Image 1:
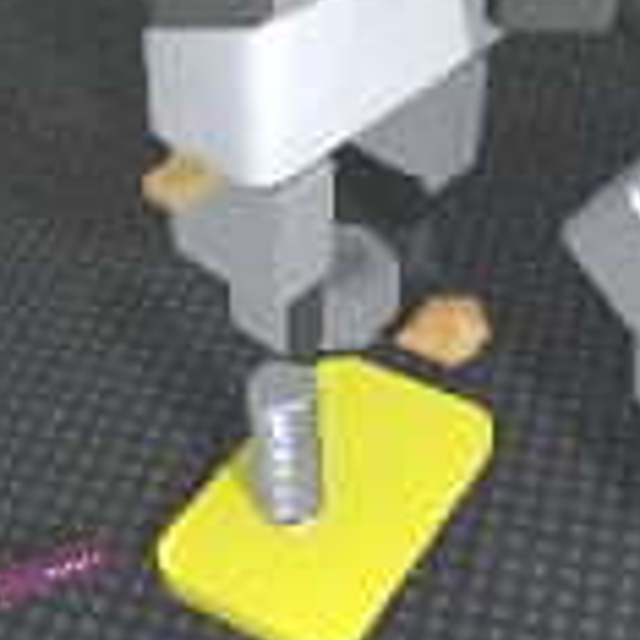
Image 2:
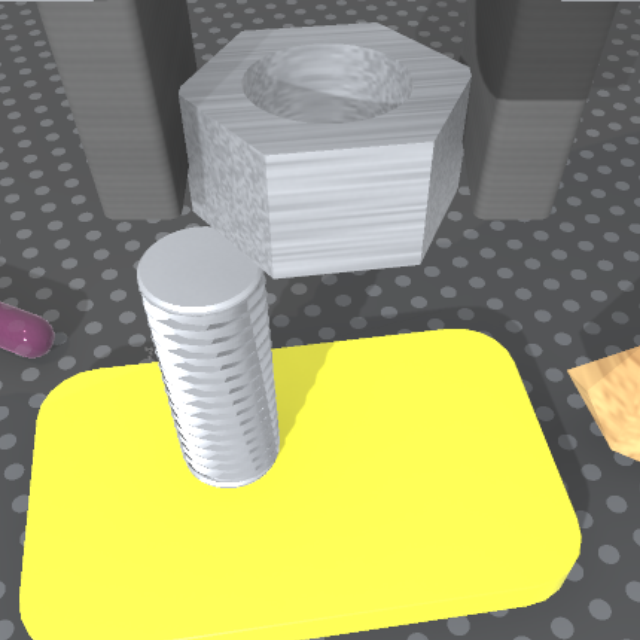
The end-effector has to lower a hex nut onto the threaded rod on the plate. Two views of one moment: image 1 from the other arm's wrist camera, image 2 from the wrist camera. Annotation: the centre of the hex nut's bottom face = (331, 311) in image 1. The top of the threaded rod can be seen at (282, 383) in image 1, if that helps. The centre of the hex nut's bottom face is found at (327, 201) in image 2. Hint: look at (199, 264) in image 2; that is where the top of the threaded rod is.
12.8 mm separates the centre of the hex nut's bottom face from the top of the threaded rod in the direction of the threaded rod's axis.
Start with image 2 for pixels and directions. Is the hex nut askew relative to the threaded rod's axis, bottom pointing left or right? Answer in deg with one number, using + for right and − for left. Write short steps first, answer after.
Bottom at (327, 201)
10 mm back along its center line: (327, 134)
If it were straight, that would be at (327, 137)
The difference has a component of 0.6 px right
At about 7.76 px/mm, that's 0.6 / 7.76 = 0.1 mm
Its upper end leans asin(0.1 / 10) = 1° that way, so its bottom points left
=> -1
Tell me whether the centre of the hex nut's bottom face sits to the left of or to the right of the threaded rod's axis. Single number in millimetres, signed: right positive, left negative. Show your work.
Bottom at (327, 201), threaded rod at (199, 264)
Gap along the axis ≈ 12.8 mm
Pushed straight on, it lands at (327, 270)
Its miss has a component of 127.3 px right
Scale that way ≈ 6.59 px/mm
Offset = 127.3 / 6.59 = 19.3 mm
=> +19.3
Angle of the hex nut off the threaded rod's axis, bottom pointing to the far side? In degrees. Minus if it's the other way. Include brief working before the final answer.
Bottom at (327, 201)
10 mm back along its center line: (327, 134)
If it were straight, that would be at (327, 137)
The difference has a component of 3.2 px to the far side
At about 4.54 px/mm, that's 3.2 / 4.54 = 0.7 mm
Its upper end leans asin(0.7 / 10) = 4° that way, so its bottom points to the near side
=> -4
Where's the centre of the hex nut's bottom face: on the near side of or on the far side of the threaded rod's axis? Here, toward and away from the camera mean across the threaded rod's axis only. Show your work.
Image 2: bottom at (327, 201), threaded rod at (199, 264)
Image 1: bottom at (331, 311), threaded rod at (282, 383)
Let g be the gap along the axis, d the offset away from image 2's camera, and s the offset to the right in image 2
s ≈ 19.3 mm
In image 2 it looks 6.0 mm out along the axis: 0.75 g + 0.66 d - 0.07 s = 6.0
In image 1 it looks 14.7 mm across the axis (right is positive): -0.78 d + 0.62 s = 14.7
Solving: g = 12.9 mm, d = -3.5 mm
=> Near side
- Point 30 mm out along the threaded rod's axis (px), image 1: (275, 297)
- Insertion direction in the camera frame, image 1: [0.01, 0.74, 0.67]
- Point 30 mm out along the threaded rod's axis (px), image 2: (166, 78)
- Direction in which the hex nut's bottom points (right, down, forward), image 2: [0.00, 0.67, 0.74]
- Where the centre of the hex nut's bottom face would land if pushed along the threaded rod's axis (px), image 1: (333, 346)
